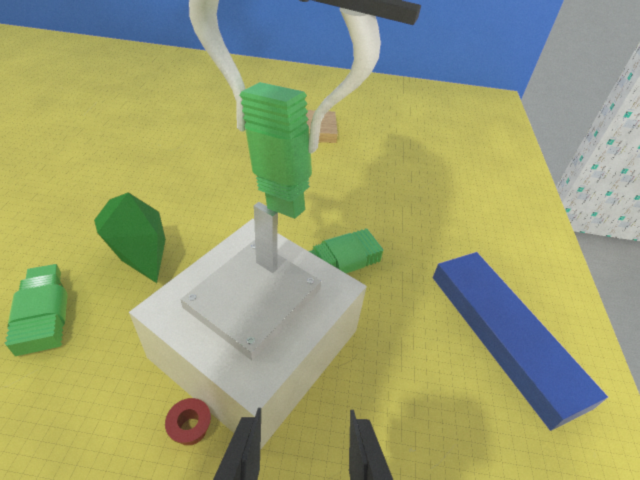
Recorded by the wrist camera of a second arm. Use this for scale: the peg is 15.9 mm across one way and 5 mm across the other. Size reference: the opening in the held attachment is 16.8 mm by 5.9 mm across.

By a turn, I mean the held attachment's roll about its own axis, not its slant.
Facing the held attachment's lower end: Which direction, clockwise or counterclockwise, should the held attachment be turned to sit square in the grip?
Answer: clockwise
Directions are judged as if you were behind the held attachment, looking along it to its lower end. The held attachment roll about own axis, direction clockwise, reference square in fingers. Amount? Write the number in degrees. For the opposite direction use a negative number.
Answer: 14
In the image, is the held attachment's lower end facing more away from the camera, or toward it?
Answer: away
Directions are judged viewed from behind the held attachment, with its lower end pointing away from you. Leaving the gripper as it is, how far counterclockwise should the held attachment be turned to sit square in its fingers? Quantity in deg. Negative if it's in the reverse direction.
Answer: 14
